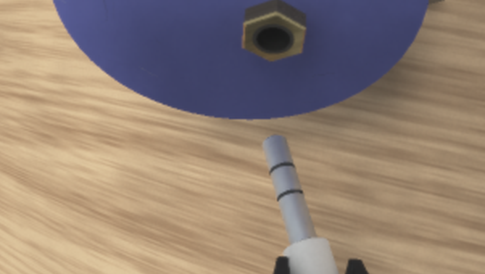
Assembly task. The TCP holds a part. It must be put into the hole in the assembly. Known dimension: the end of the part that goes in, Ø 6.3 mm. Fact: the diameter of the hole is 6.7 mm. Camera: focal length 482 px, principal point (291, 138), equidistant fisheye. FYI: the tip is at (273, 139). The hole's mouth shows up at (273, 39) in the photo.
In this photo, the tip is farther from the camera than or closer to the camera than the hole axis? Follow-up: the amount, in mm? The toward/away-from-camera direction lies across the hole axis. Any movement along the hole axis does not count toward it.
farther, 34.1 mm

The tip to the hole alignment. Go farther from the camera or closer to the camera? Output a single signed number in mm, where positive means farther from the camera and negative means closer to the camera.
-34.1

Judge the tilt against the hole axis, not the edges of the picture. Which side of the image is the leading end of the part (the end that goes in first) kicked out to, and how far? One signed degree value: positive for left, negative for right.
16°

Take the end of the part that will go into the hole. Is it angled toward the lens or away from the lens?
Away from the lens
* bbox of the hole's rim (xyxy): [256, 27, 290, 51]
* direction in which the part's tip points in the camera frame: [-0.26, -0.80, 0.55]
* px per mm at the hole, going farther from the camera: 3.6
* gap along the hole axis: 1.0 mm
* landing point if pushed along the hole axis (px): (273, 136)
